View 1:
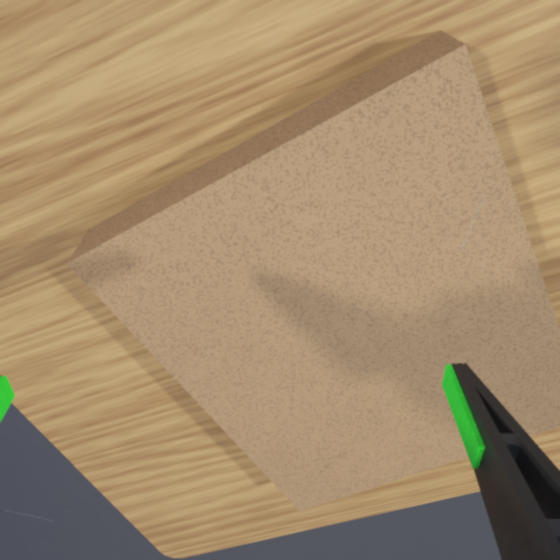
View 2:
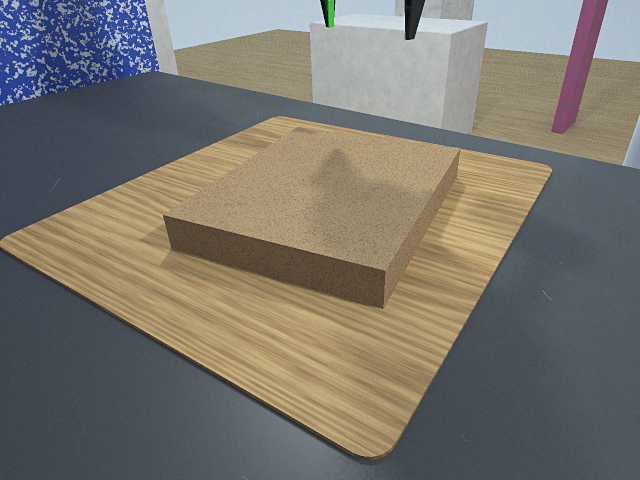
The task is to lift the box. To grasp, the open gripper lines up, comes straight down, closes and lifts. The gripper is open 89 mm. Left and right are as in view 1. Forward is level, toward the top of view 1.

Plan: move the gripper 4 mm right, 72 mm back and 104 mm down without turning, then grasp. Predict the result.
A finger hits the box on the way in.
